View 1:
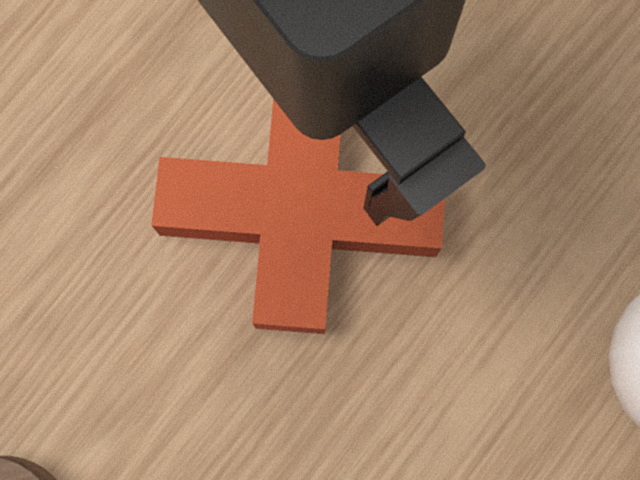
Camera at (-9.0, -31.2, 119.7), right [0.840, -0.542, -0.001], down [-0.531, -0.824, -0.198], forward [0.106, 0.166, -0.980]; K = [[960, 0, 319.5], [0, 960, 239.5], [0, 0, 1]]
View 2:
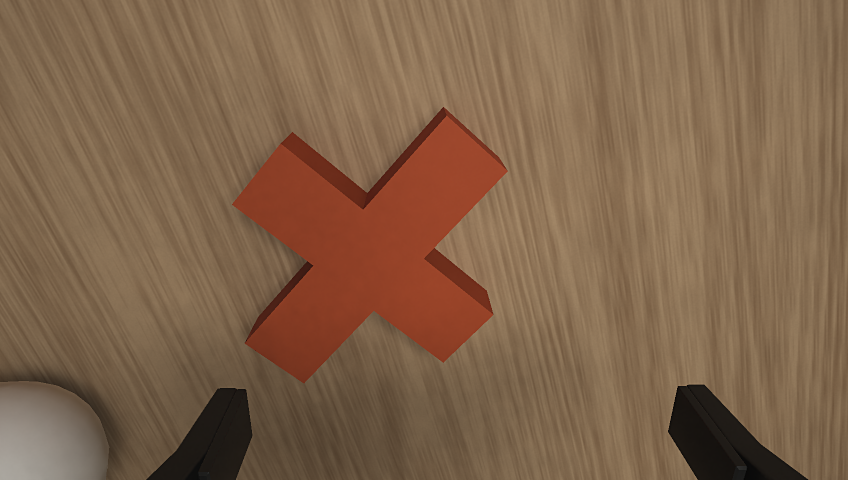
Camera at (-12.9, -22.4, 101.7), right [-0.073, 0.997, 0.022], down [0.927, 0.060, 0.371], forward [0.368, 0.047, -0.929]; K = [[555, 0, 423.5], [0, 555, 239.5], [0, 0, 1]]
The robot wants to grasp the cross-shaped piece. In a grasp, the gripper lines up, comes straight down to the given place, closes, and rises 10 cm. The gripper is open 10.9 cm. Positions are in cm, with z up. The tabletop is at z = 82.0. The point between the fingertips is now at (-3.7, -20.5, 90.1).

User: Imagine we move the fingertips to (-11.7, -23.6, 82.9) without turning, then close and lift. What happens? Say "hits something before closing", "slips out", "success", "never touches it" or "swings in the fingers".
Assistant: never touches it
